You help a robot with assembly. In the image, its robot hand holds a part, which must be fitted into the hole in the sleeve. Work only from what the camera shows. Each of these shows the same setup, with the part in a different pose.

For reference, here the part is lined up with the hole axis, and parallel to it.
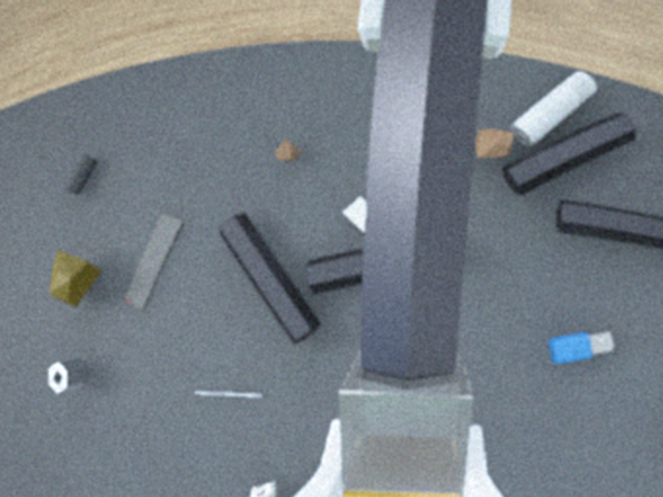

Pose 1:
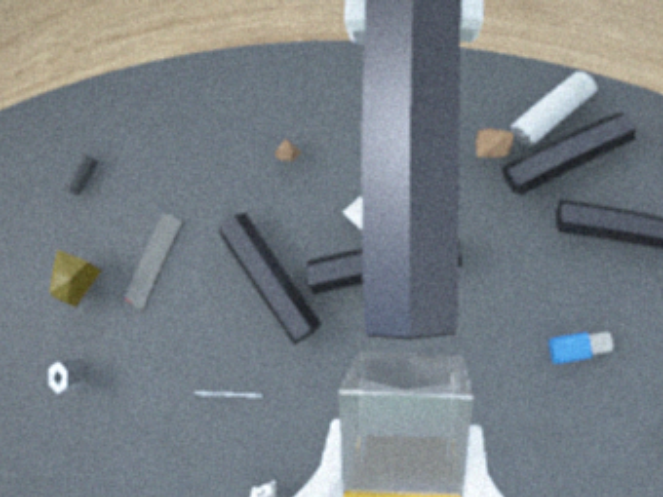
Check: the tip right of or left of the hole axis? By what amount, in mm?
right, 0.4 mm

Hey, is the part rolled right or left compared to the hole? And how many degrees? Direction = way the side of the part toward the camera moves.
0°

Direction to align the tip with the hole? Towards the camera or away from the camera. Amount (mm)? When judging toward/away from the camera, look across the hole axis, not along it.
towards, 4.7 mm

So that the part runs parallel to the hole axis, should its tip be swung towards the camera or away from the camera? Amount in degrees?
away, 3°

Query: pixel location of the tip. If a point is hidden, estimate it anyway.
(412, 331)

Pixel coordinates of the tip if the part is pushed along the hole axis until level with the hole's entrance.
(410, 364)
